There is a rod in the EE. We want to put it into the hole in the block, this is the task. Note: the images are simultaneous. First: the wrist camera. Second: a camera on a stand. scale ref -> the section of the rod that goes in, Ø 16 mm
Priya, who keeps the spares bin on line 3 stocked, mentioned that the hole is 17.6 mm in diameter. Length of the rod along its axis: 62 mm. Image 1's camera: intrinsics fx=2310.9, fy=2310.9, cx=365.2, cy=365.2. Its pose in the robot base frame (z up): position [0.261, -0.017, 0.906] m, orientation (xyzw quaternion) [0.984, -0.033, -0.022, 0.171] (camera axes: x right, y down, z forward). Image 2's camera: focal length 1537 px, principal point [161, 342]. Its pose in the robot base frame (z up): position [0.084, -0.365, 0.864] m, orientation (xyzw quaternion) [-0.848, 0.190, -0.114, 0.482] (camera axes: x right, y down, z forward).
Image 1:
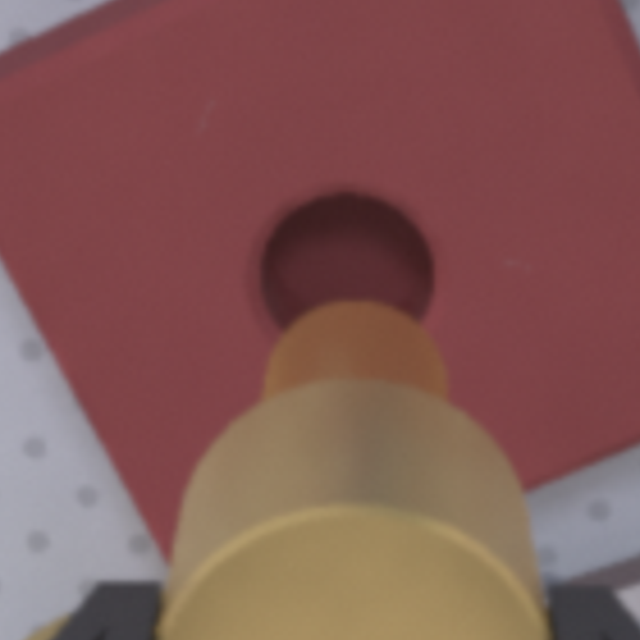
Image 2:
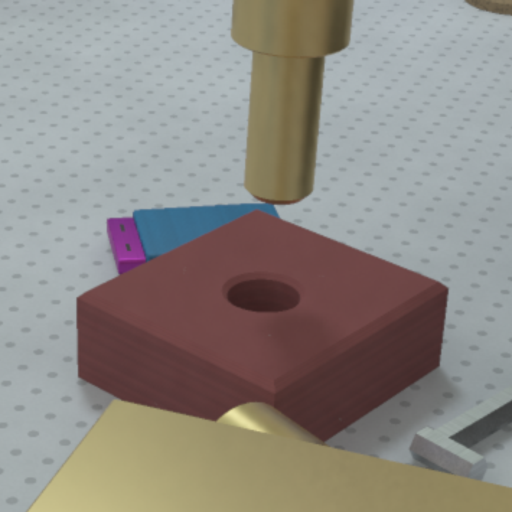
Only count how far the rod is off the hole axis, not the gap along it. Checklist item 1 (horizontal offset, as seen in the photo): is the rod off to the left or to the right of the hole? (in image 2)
Right

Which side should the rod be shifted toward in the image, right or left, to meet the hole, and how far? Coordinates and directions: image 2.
Left, 2.1 mm

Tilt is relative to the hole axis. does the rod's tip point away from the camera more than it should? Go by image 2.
no

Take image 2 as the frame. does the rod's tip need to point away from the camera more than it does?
yes

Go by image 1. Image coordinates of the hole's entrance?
[346, 281]

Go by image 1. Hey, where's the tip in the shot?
[356, 380]

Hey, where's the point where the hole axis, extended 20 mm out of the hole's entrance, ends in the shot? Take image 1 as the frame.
[338, 348]

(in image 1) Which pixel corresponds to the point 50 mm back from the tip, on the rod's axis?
[354, 617]

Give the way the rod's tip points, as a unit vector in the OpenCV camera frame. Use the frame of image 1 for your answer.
[0.00, -0.32, 0.95]

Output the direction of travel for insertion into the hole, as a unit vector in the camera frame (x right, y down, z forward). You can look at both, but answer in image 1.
[0.03, -0.34, 0.94]

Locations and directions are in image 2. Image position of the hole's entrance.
[263, 291]

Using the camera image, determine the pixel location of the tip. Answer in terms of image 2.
[278, 194]

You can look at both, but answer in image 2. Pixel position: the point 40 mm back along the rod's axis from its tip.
[291, 25]

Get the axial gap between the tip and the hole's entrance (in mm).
25.7 mm

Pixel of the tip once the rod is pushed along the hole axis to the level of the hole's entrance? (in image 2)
[272, 292]

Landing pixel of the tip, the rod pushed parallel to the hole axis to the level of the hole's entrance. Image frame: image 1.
[365, 291]
